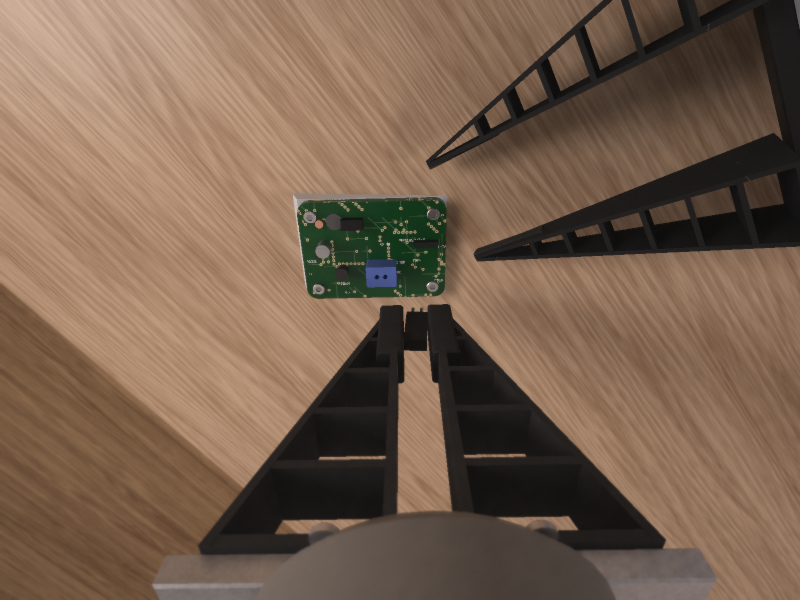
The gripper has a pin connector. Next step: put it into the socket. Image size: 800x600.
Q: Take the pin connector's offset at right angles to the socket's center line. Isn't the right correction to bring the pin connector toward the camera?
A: Yes
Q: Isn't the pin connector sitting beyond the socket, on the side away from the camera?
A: Yes
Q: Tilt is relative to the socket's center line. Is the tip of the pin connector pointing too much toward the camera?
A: No
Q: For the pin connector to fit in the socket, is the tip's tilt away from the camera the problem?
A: Yes
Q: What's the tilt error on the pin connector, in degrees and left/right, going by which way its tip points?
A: 3° right
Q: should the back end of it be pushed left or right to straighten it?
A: right
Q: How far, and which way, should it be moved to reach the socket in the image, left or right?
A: 15.0 mm left
